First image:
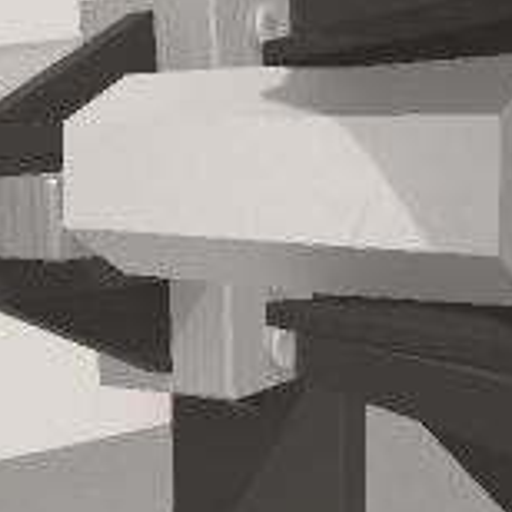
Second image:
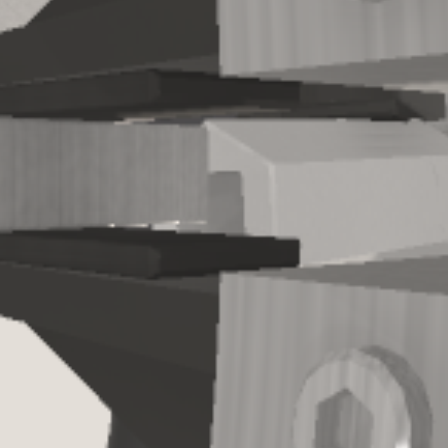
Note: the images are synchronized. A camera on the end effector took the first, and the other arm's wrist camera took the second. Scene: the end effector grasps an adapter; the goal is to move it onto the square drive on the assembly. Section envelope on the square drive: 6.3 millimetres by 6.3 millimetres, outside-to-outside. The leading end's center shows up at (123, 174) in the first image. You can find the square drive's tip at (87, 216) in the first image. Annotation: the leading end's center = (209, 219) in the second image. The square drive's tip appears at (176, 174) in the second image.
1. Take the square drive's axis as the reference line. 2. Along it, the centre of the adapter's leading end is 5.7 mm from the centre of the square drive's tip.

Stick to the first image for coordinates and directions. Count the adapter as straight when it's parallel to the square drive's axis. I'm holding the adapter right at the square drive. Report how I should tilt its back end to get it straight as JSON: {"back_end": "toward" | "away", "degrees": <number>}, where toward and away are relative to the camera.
{"back_end": "toward", "degrees": 5}
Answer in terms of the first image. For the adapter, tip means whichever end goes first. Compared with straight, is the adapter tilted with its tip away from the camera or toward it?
It's tilted with its tip toward the camera.
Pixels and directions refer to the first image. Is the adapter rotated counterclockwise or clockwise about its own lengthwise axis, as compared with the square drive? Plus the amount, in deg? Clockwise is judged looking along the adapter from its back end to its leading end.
3 degrees clockwise
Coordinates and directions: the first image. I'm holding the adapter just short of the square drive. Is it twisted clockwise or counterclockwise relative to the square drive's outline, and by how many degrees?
Clockwise, 3 degrees.
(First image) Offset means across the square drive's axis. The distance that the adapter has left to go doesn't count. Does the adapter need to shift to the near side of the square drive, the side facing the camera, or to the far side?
far
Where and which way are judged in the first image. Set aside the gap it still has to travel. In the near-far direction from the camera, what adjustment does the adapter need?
Move it farther from the camera.
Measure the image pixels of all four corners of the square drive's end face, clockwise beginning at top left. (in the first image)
(56, 183), (112, 178), (116, 248), (60, 255)
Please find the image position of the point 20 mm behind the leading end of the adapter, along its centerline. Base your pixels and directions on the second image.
(350, 204)
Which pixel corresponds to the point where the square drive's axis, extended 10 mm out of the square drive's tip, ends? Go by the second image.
(251, 174)
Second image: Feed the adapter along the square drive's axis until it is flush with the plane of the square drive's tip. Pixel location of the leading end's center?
(164, 221)
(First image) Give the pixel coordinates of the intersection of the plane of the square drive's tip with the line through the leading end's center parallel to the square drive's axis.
(74, 175)
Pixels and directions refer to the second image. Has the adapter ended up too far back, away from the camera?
Yes
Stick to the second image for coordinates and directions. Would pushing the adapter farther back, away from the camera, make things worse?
Yes
